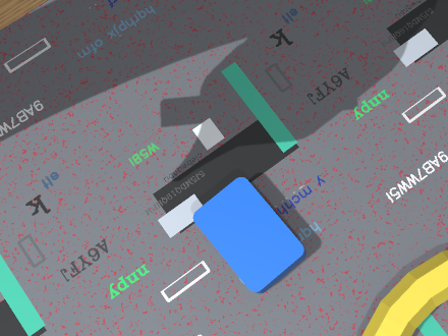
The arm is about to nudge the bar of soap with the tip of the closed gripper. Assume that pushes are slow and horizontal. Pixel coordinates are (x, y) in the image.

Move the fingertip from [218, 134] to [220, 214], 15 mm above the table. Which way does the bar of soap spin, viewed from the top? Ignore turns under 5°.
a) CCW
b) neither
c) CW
a
